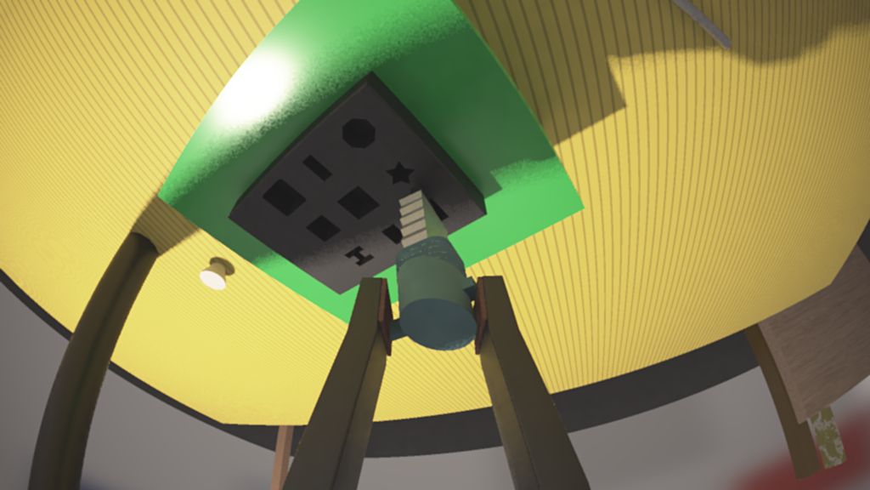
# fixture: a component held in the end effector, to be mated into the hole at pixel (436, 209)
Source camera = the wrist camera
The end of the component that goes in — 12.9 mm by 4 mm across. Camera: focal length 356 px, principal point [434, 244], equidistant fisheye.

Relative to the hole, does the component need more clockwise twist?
No.

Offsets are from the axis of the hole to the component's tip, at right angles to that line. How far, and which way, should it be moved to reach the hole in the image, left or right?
6.1 mm right

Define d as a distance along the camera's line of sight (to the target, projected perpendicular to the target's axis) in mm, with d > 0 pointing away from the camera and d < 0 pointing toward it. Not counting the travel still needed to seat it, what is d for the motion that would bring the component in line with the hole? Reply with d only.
9.1

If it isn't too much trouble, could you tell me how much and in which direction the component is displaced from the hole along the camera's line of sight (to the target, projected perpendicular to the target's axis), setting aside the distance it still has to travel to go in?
9.1 mm toward the camera

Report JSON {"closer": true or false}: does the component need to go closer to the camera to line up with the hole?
{"closer": false}

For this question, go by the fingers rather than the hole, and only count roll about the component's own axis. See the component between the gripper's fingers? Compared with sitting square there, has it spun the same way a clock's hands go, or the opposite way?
It has spun the opposite way to a clock's hands, by 25.7°.

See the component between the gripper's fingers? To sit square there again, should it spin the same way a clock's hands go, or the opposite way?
It should spin the same way as a clock's hands, by 25.7°.

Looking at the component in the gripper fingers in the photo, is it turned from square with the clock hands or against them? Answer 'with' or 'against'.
against

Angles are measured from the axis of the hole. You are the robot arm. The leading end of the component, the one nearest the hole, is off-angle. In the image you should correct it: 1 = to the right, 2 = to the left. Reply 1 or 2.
1

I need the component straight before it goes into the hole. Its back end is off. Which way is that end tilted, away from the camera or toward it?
Toward the camera.

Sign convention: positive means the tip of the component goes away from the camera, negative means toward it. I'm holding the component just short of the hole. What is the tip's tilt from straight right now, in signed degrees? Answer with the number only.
1.9

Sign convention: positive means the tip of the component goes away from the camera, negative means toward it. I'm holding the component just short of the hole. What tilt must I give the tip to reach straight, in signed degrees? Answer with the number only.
-1.9
